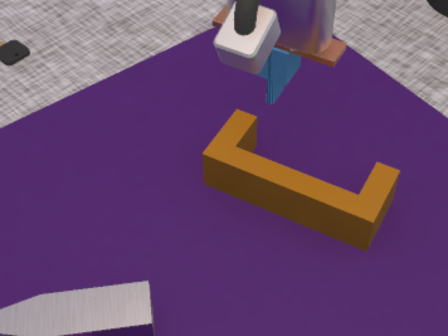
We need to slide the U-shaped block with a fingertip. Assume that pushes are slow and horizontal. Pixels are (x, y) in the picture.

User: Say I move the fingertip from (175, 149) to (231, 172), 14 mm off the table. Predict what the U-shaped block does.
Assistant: It slides along with almost no turn.
